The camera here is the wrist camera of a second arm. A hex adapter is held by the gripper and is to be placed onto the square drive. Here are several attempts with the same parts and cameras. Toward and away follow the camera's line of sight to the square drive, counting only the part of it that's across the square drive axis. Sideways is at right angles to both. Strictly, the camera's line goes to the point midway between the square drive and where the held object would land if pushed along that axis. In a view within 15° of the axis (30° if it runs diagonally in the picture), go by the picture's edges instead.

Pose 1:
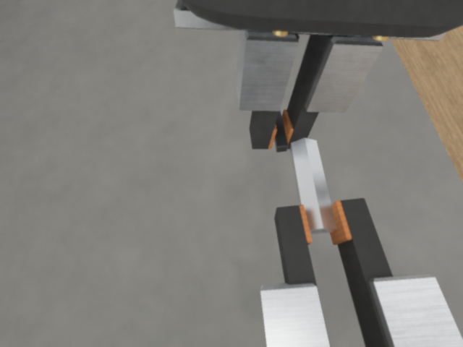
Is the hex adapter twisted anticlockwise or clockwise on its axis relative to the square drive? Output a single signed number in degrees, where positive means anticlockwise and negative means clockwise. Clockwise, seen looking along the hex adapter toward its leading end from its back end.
2

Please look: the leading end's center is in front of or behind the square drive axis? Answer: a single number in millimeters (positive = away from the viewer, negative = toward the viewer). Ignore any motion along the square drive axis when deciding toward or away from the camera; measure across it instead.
-4

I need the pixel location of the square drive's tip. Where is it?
(282, 149)

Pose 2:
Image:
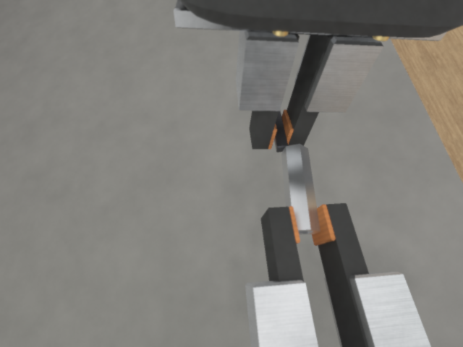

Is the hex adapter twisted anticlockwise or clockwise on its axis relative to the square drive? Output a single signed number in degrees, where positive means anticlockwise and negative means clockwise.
-14

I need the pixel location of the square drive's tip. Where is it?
(282, 149)

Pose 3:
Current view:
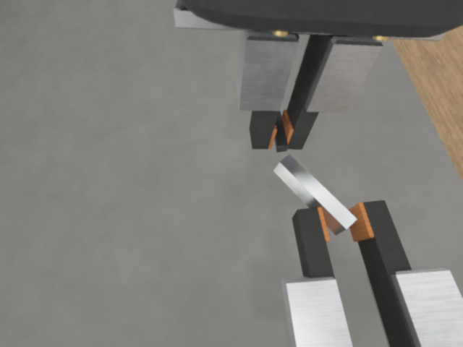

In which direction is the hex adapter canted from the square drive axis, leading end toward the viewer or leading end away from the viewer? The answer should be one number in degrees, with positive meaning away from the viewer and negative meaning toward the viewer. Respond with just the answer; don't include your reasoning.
-12

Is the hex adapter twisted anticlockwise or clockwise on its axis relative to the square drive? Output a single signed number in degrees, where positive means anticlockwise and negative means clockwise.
-31

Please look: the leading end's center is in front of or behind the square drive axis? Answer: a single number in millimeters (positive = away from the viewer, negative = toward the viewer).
3

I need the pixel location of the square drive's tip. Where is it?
(282, 149)
